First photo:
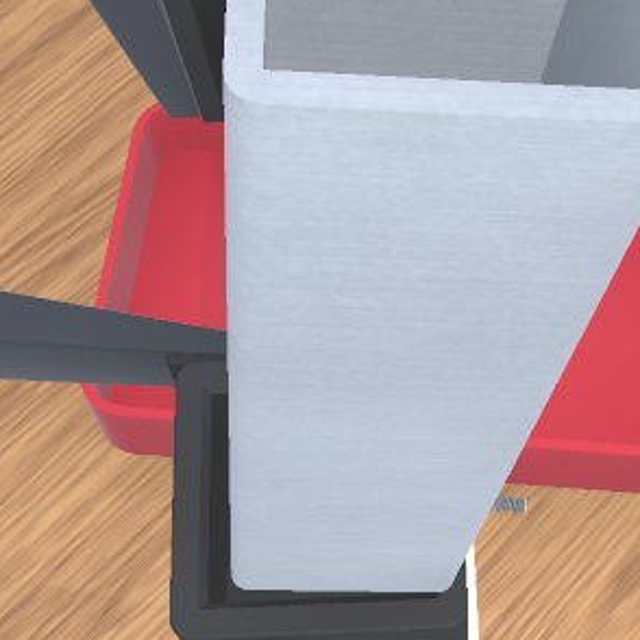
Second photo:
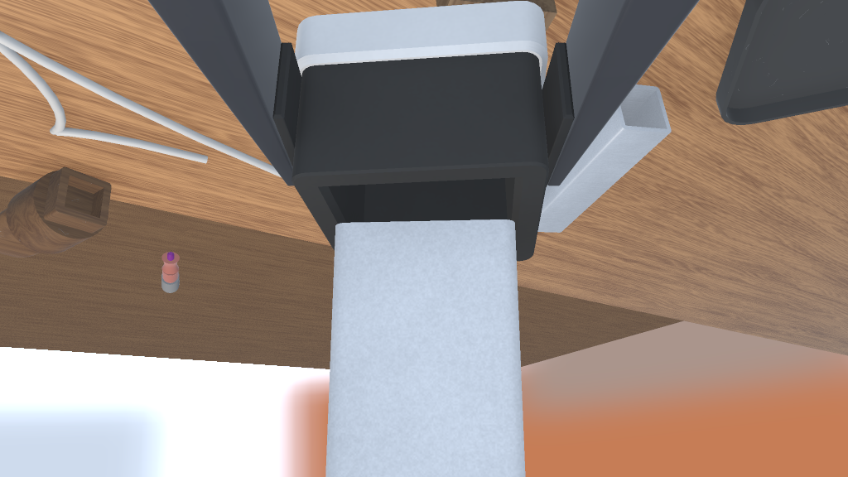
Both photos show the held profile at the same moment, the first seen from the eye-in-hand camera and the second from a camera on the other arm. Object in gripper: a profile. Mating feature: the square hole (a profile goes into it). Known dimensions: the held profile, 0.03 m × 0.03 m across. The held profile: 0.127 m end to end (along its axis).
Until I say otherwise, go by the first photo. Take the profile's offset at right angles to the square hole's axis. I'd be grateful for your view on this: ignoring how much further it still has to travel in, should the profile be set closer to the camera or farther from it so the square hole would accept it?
farther

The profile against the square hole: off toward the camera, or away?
toward the camera

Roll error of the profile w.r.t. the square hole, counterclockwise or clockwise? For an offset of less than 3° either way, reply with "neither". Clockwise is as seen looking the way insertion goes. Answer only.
neither

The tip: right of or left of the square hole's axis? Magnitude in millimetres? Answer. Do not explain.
right, 4 mm

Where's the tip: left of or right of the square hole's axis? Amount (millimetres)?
right, 4 mm

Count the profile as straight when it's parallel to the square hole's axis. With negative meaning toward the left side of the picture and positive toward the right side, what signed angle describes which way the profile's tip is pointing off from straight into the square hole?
-7.3°

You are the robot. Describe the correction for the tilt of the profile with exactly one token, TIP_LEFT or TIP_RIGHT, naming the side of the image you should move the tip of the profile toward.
TIP_RIGHT

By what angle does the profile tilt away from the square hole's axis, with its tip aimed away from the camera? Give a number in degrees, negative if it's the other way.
2.5

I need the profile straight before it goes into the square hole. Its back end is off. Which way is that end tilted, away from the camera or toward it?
Toward the camera.
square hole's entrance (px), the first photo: (317, 488)
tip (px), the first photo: (344, 483)
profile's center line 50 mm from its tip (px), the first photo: (372, 350)
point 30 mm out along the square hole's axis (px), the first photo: (295, 415)
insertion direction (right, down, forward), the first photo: [0.01, 0.40, 0.92]
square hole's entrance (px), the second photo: (428, 225)
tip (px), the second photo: (429, 245)
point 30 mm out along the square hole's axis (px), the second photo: (428, 391)
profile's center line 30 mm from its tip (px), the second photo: (429, 410)
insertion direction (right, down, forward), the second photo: [0.00, -0.92, 0.39]
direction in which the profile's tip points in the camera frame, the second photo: [0.00, -0.97, 0.26]
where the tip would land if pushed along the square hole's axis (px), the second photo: (429, 233)
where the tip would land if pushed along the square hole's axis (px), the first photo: (345, 488)

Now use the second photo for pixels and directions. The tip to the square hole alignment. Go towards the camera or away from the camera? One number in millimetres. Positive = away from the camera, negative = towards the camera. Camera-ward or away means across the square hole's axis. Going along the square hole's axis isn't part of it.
-4

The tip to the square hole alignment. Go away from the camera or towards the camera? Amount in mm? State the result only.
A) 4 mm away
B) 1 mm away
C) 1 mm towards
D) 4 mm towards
D
